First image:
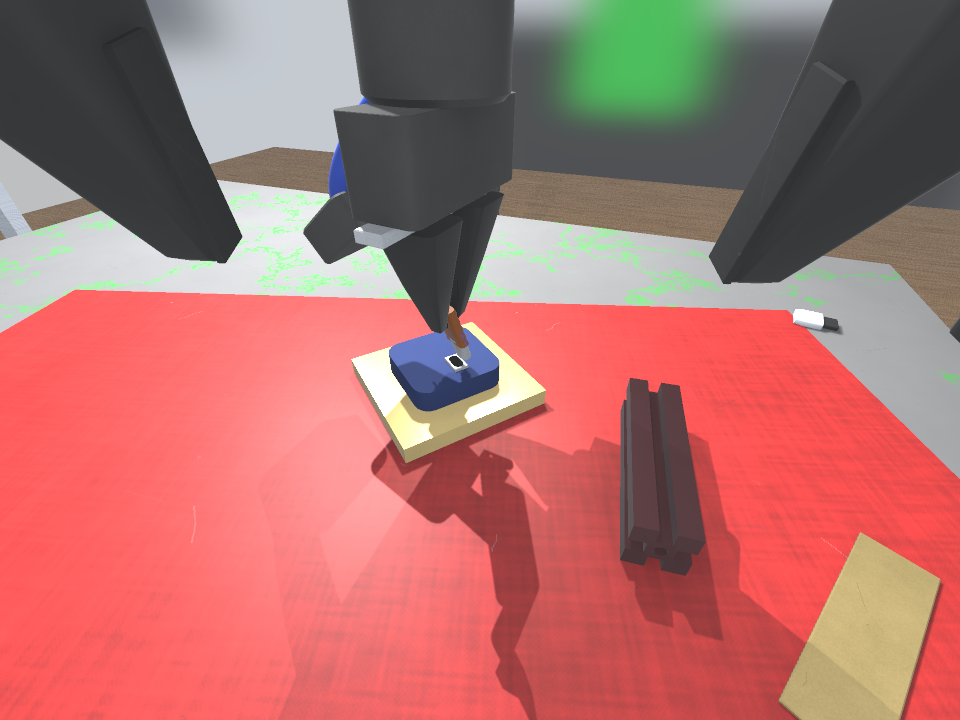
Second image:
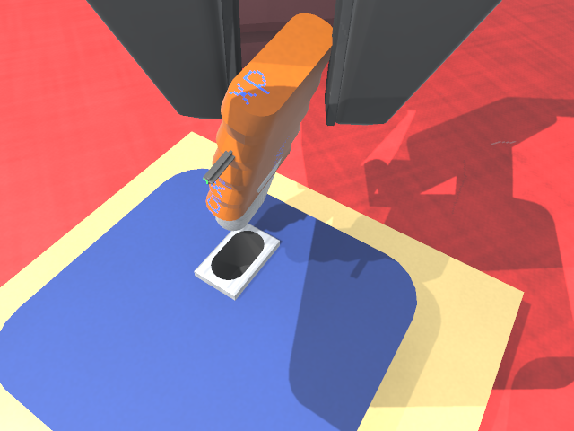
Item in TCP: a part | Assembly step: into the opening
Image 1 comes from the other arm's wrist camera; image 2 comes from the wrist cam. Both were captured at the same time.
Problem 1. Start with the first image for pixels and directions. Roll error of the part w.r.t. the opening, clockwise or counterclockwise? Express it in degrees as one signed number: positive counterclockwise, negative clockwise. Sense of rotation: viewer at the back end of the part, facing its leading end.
+4
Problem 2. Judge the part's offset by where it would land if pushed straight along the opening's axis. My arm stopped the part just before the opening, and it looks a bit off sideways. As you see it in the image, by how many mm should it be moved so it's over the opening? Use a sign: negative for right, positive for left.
+5.5 mm
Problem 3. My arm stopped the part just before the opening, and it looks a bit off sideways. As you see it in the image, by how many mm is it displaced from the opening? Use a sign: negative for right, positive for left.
-5.5 mm
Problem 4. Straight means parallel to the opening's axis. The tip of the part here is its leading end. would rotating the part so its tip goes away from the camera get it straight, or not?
no
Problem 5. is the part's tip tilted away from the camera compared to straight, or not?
yes
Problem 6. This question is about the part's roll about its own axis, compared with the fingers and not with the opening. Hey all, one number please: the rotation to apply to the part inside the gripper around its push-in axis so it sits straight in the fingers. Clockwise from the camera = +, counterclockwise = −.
-29°
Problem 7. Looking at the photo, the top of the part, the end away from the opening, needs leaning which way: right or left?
right
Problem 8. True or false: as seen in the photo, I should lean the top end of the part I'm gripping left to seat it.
False
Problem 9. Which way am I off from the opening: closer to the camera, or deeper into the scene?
Closer to the camera.
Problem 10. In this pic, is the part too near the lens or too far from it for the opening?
Too near
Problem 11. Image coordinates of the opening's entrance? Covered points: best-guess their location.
(456, 361)
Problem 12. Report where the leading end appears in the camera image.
(464, 355)
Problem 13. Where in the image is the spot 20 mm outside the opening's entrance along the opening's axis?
(455, 336)
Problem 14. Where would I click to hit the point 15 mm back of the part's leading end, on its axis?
(456, 337)
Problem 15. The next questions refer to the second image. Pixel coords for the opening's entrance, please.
(238, 254)
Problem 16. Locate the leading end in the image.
(240, 205)
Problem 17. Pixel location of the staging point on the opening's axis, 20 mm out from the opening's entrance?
(232, 186)
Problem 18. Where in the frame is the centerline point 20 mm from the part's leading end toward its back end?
(257, 149)
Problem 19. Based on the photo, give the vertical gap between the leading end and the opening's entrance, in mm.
7.5
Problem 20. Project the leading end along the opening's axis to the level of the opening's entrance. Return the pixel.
(241, 228)
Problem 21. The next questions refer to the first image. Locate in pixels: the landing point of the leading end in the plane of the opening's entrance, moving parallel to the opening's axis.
(464, 364)
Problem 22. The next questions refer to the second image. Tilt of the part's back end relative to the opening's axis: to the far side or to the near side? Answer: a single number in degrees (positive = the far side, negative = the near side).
-15
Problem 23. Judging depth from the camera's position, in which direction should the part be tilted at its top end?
Away from the camera's position
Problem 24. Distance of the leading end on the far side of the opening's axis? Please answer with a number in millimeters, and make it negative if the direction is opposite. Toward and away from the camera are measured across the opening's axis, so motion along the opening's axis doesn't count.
+6.4
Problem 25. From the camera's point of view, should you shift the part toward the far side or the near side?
The near side
